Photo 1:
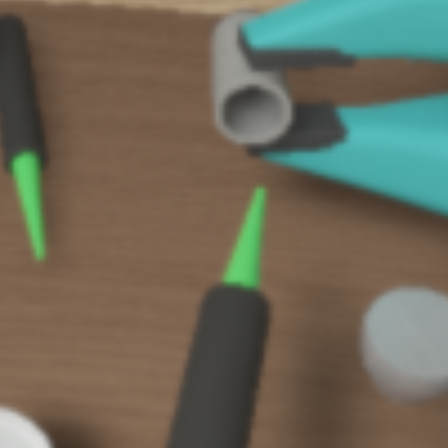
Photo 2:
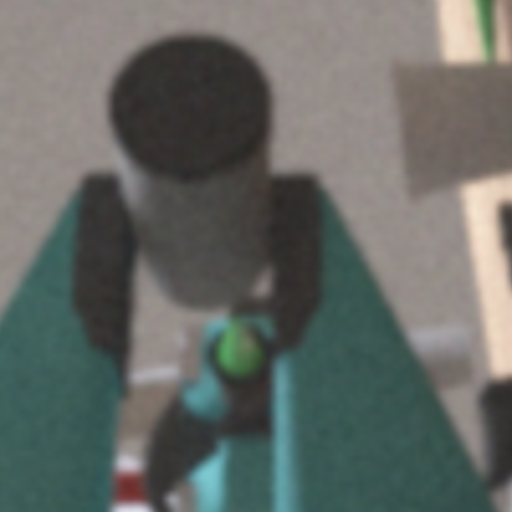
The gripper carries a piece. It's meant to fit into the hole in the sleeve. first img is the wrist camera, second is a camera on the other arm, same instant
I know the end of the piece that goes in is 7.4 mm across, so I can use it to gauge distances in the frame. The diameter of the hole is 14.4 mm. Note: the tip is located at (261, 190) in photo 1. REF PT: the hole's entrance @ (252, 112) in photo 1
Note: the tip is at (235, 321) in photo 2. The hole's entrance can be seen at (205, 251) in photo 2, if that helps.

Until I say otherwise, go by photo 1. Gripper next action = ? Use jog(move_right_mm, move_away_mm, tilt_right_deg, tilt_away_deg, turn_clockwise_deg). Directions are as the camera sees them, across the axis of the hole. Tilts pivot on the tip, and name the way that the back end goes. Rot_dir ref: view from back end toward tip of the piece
jog(-0.4, -3.6, 9, 0, 0)

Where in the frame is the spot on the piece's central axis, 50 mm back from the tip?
(227, 350)

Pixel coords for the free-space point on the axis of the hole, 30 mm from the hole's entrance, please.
(259, 183)

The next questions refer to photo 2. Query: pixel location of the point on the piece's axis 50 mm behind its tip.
(242, 362)

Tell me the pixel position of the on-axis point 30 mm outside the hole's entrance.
(213, 323)

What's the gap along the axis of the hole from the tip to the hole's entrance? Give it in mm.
27.1 mm

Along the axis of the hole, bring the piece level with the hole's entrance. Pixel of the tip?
(231, 256)

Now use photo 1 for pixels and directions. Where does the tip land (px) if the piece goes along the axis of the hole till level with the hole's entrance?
(255, 126)
